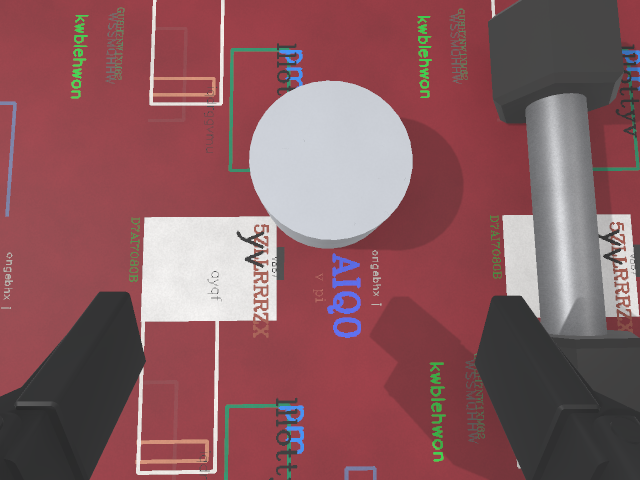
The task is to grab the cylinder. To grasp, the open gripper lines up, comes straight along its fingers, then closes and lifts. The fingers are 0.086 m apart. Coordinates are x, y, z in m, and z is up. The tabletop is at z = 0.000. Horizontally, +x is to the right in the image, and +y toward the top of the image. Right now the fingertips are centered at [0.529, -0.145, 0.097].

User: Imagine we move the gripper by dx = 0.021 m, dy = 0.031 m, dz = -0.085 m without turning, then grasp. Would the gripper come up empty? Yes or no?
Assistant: Yes
